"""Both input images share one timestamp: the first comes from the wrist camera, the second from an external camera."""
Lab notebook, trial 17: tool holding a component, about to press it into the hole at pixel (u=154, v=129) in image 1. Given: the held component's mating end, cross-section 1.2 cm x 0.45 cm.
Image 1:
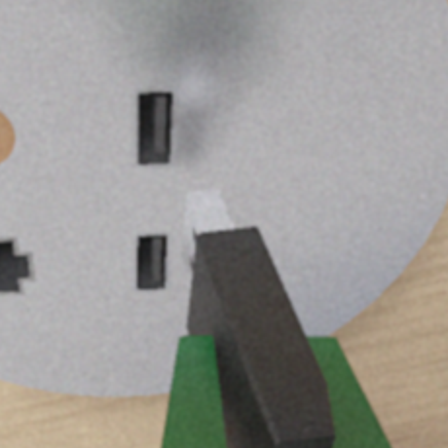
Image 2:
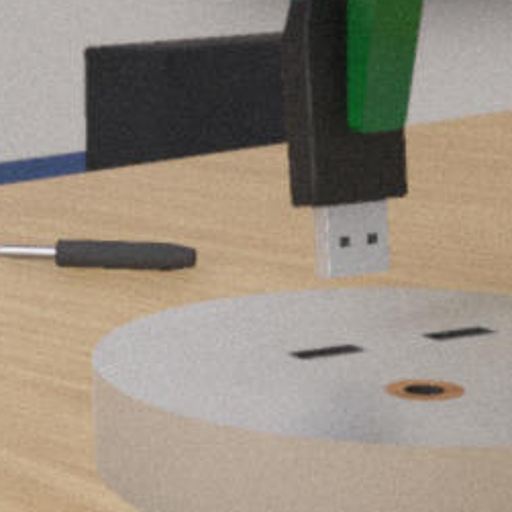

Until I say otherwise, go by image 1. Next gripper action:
Swing the component's rear end 9 degrees left, pivoting on its tip. Move the component 5.2 mm left and 9.2 mm towards the camera. Then guide it straight in.
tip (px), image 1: x=199, y=222
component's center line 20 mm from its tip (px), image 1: x=235, y=319
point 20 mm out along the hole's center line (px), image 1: x=160, y=217
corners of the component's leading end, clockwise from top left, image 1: x=187, y=190, x=218, y=187, x=210, y=252, x=180, y=255
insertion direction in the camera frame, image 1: [0.04, -0.76, 0.65]
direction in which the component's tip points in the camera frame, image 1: [-0.12, -0.74, 0.66]
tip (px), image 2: x=353, y=274
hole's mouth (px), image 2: x=327, y=352
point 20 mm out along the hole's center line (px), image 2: x=332, y=231
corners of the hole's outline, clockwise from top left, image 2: x=286, y=353, x=350, y=344, x=368, y=350, x=303, y=360
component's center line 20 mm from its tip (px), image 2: x=346, y=153
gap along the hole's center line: 11.1 mm
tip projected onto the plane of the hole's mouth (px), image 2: x=350, y=338
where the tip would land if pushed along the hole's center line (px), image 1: x=193, y=175
